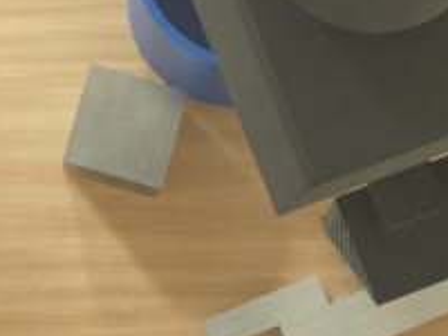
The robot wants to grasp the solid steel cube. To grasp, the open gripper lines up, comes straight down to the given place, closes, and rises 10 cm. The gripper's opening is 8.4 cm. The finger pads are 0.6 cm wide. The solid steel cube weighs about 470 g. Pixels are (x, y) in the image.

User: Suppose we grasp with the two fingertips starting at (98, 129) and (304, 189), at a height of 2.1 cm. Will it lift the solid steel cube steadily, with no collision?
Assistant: No
